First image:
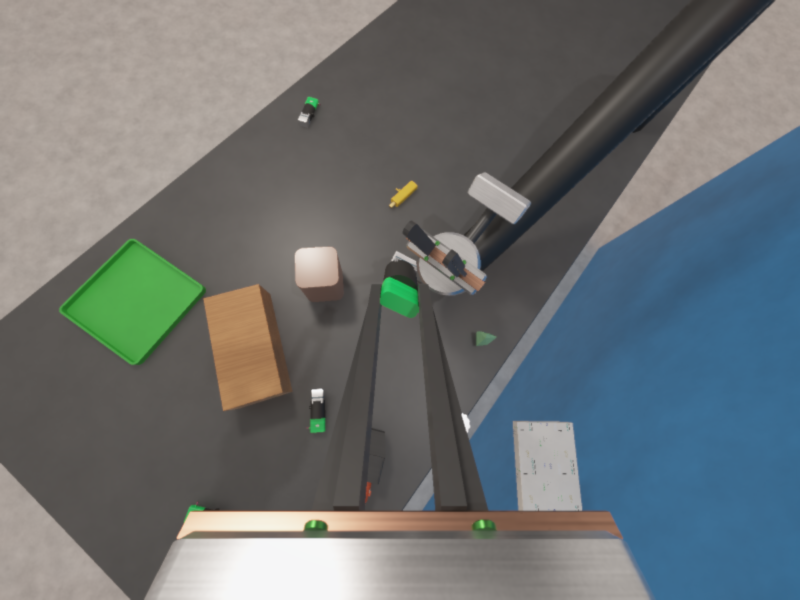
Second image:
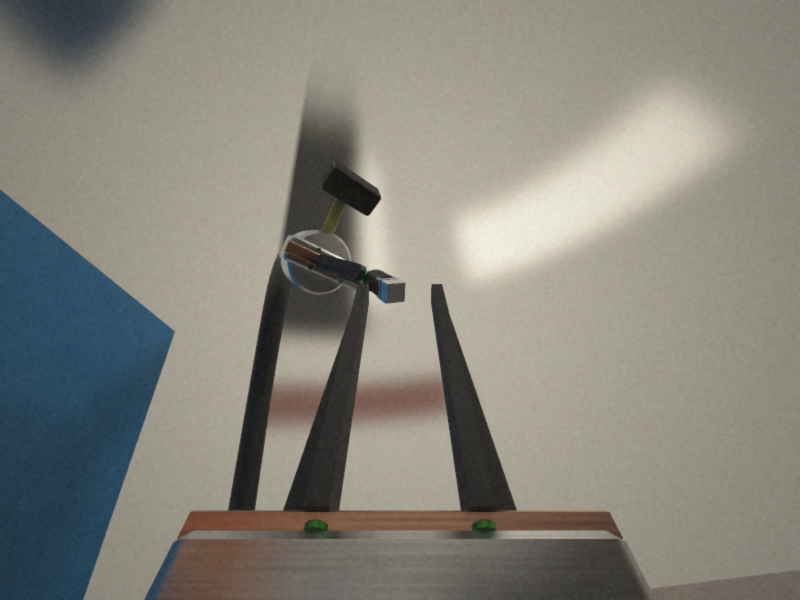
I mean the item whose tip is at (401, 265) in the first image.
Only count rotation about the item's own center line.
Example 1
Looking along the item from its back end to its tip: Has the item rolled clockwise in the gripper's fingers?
Yes
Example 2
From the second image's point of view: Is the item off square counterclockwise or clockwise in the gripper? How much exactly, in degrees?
Counterclockwise, 28 deg
